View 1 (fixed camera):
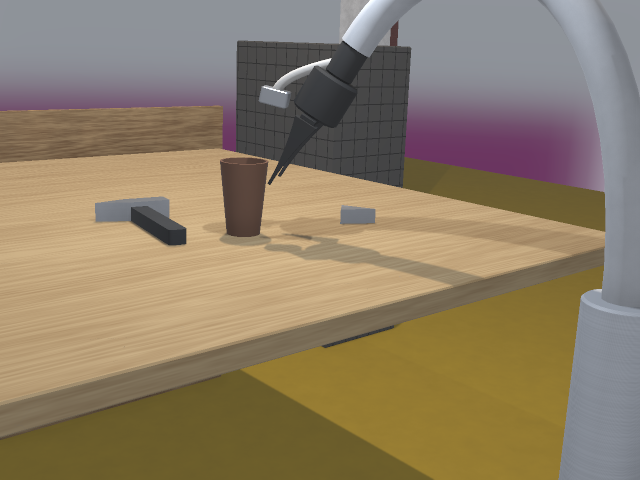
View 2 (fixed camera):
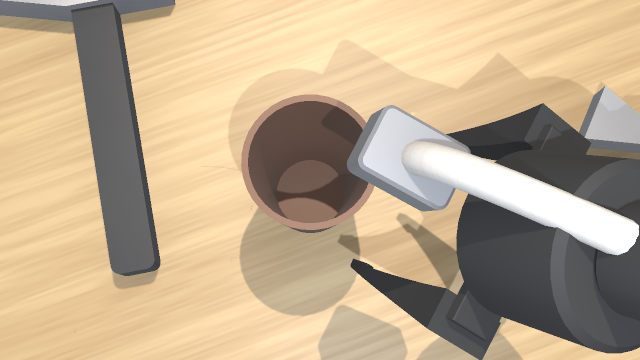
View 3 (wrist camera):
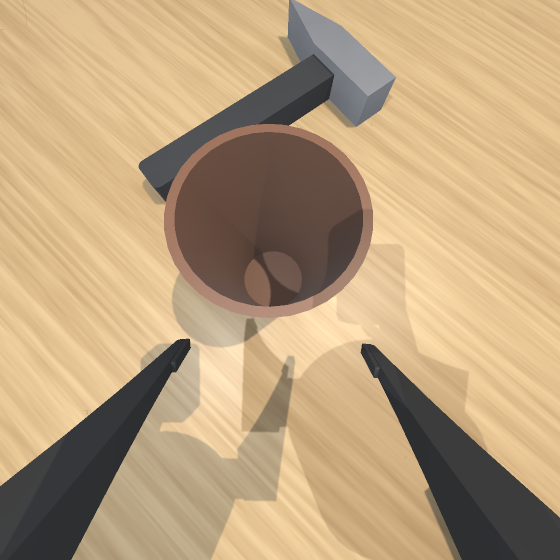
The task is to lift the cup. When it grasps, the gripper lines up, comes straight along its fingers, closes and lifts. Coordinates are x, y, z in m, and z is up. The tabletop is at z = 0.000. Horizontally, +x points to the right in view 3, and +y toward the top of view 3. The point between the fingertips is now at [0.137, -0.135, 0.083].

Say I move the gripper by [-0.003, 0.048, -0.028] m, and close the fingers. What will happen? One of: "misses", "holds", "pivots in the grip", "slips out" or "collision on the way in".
holds
